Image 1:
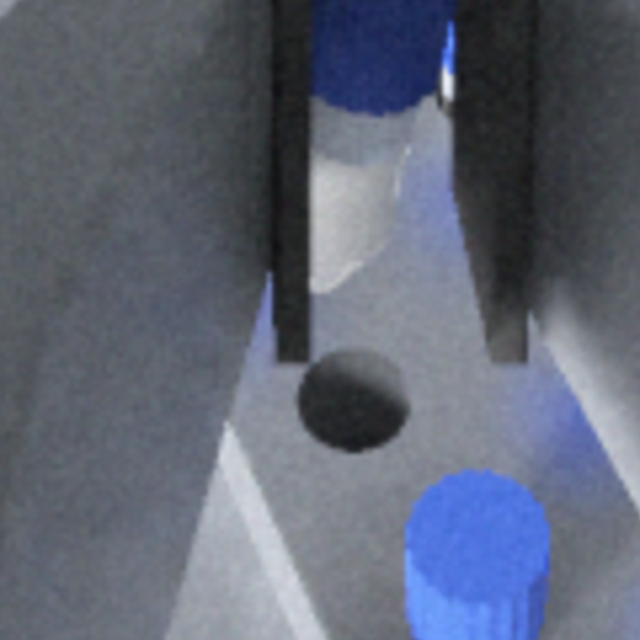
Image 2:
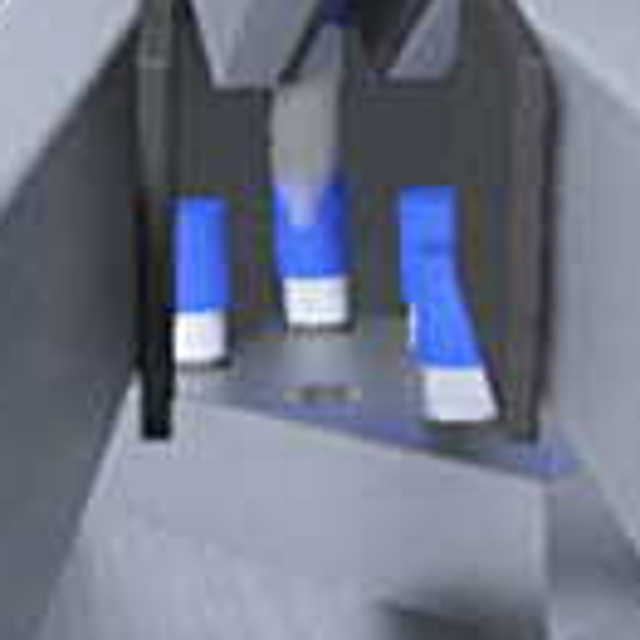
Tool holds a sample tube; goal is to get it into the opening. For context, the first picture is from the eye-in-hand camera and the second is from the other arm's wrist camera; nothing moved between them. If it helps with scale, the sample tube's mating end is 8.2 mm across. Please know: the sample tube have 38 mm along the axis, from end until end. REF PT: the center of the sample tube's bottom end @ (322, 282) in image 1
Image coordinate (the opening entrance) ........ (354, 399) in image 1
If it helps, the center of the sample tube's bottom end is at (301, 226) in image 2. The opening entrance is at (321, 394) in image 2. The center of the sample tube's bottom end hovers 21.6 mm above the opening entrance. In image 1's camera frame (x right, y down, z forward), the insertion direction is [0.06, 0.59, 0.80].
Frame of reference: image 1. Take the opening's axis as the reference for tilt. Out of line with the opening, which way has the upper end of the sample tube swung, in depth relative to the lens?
Away from the lens
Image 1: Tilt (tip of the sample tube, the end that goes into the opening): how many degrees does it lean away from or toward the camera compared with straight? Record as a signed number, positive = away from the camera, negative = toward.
-8°
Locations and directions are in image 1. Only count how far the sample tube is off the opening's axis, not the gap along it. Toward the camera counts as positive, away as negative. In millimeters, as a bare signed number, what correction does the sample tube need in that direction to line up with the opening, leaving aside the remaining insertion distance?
-0.9
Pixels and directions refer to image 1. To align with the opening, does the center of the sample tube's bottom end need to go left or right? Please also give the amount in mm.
Right, 1.9 mm
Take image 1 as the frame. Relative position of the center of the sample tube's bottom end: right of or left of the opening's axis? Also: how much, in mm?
Left, 1.9 mm
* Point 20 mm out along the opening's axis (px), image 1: (347, 280)
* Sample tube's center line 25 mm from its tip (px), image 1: (367, 57)
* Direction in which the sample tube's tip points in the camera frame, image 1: [-0.11, 0.71, 0.70]
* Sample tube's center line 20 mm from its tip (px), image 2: (307, 63)
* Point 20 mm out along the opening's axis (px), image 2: (313, 236)
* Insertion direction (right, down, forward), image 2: [0.06, 0.99, 0.13]
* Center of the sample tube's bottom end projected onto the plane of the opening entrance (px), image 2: (310, 398)
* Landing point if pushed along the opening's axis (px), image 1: (331, 411)
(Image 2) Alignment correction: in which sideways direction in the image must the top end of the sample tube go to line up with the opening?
Left
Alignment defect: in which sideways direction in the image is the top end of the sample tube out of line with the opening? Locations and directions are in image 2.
Right
